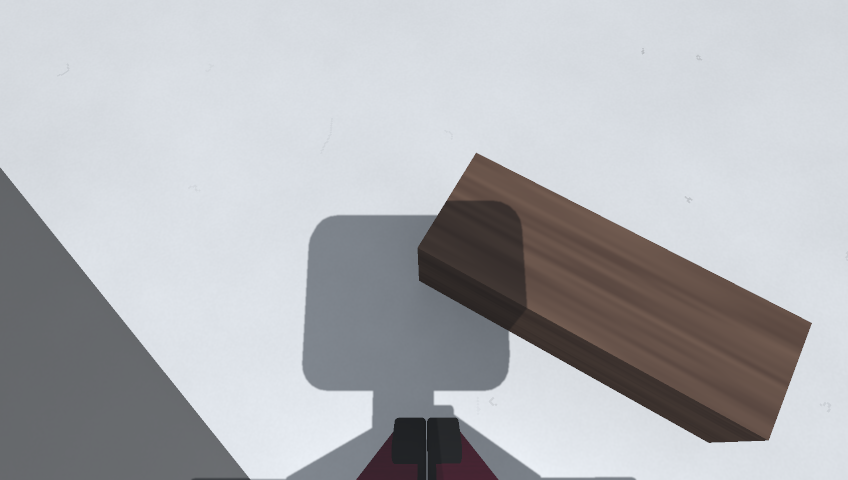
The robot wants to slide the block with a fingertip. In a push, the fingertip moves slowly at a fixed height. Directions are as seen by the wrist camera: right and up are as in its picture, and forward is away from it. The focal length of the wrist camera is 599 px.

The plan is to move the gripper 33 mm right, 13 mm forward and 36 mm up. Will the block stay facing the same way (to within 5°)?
No
